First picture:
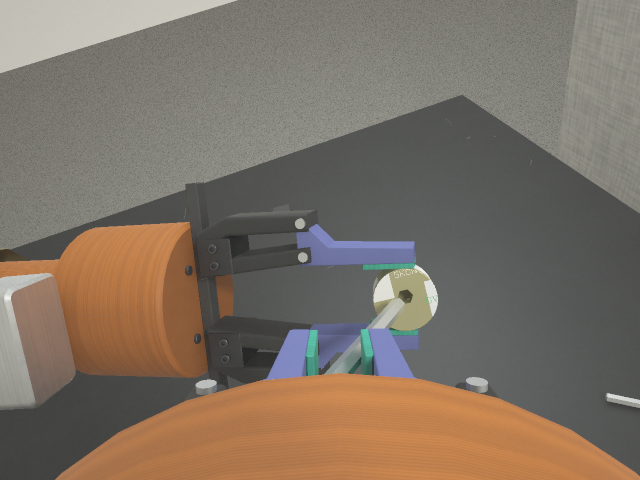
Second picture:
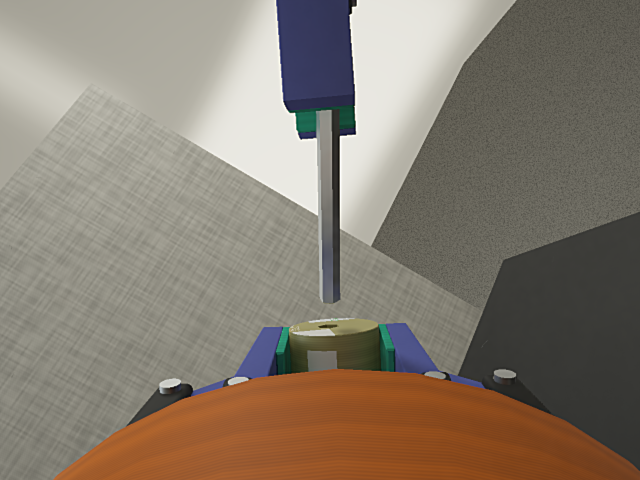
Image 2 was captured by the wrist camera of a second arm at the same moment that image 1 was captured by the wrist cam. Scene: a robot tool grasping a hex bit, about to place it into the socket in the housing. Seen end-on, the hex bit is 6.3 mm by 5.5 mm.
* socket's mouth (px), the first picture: (405, 296)
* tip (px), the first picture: (398, 304)
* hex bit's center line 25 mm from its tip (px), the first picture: (380, 326)
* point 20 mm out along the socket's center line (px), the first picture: (409, 309)
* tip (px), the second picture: (329, 300)
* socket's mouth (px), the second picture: (328, 326)
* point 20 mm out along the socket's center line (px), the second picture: (324, 261)
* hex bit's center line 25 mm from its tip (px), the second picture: (329, 221)
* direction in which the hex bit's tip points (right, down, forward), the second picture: [0.02, 0.94, 0.33]
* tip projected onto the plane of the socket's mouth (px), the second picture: (331, 328)
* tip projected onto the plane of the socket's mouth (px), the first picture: (397, 299)
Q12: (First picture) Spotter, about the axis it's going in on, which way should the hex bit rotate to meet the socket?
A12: Clockwise
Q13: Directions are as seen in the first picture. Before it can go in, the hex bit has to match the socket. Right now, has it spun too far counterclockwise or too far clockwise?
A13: counterclockwise
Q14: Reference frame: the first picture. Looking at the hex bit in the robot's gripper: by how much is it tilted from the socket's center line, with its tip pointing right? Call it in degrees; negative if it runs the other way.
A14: 19
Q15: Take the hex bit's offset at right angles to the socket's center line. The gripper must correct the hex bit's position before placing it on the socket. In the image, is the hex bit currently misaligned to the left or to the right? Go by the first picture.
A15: To the left
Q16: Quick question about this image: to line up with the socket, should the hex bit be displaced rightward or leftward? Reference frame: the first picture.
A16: It should be displaced rightward.
